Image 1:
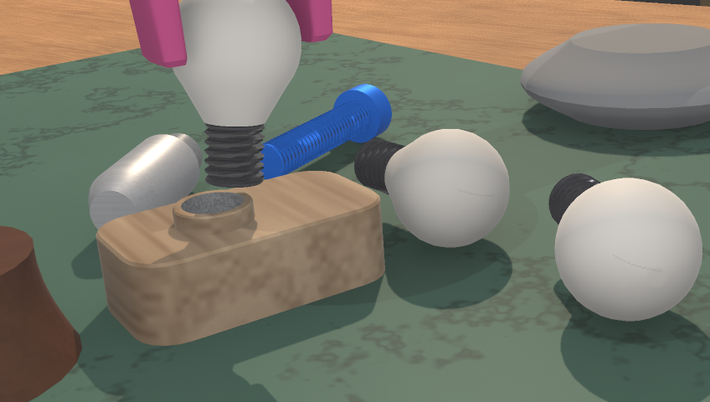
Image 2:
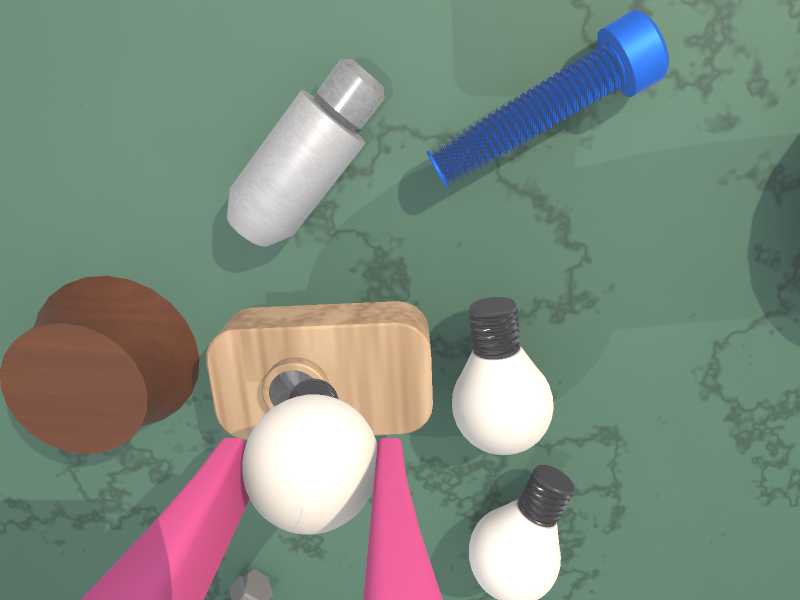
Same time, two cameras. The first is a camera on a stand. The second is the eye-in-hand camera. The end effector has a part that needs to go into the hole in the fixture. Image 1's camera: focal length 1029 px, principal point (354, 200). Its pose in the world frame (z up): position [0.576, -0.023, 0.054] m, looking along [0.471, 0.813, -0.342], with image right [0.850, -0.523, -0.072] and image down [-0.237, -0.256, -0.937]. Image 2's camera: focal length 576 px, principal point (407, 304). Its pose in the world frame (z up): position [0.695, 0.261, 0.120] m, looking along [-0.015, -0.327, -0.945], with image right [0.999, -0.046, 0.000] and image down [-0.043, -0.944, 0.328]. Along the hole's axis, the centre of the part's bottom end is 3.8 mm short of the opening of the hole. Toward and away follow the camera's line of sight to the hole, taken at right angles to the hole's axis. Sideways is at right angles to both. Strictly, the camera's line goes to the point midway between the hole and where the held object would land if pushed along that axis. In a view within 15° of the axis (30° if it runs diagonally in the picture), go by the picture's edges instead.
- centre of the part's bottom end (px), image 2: (313, 400)
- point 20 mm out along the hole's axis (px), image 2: (279, 432)
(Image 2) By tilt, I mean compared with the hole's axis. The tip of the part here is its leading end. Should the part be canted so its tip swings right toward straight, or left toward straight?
Right
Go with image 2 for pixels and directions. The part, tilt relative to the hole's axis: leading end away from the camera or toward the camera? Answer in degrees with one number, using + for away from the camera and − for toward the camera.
6
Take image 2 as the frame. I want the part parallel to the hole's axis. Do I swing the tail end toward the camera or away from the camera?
away
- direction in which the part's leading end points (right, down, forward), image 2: [-0.15, -0.28, 0.95]
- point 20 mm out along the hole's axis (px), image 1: (201, 118)
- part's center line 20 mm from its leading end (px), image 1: (234, 95)
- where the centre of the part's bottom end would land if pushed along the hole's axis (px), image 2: (315, 394)
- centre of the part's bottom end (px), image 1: (234, 181)
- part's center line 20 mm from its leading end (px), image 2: (312, 436)
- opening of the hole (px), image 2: (294, 393)
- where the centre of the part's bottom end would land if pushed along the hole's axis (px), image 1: (236, 197)
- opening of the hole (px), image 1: (212, 202)
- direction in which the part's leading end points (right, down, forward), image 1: [-0.03, 0.97, 0.23]
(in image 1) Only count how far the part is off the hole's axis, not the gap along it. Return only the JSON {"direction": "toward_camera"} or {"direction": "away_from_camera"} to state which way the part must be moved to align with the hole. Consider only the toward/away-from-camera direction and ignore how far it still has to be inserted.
{"direction": "toward_camera"}
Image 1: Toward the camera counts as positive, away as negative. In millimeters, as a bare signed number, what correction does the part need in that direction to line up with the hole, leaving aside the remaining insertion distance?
1.9
